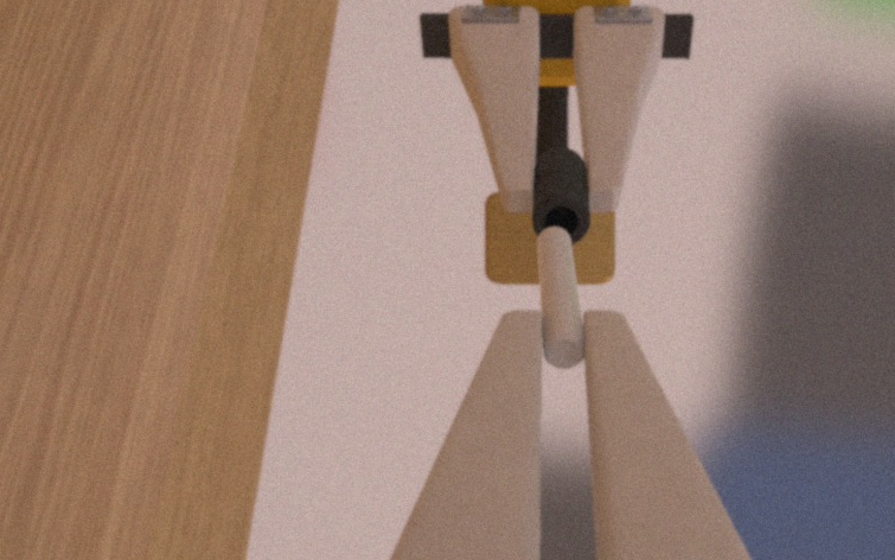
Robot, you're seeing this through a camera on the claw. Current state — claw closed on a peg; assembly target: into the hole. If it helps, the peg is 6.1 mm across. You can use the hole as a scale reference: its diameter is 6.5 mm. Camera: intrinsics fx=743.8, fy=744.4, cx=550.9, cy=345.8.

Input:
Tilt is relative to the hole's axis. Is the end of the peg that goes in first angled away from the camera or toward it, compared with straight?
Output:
away
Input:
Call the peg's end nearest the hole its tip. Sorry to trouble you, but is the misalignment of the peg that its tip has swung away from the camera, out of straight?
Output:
Yes
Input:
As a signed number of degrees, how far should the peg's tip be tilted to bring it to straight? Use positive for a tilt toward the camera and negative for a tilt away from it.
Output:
+3°
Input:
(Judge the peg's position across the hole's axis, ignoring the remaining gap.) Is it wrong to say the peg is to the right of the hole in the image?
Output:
Yes
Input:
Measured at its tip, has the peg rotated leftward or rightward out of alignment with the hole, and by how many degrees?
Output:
Leftward, 2°
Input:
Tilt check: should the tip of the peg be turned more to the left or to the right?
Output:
right
